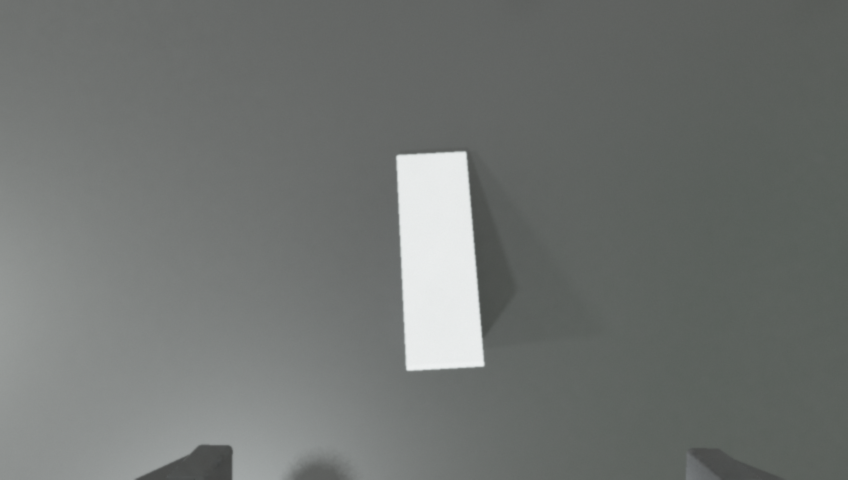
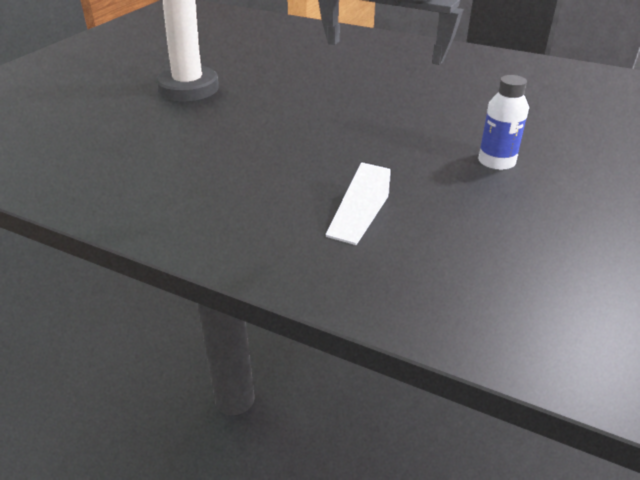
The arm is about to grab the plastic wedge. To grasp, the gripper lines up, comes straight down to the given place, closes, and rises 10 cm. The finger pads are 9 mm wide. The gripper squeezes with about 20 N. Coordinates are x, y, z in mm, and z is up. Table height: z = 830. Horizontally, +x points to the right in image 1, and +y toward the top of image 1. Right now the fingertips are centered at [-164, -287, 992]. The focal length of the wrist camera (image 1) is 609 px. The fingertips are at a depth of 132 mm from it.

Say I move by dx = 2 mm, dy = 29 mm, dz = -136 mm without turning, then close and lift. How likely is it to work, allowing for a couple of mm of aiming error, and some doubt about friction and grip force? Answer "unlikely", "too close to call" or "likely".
too close to call

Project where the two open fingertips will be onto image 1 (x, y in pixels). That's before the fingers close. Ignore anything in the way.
[330, 282] and [553, 285]

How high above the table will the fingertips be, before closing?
25 mm

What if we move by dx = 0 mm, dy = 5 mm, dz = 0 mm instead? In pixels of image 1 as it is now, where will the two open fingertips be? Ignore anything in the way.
[233, 449] and [685, 452]

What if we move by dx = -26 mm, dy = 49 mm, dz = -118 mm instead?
[255, 238] and [496, 240]

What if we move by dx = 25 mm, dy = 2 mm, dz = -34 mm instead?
[364, 413] and [722, 416]
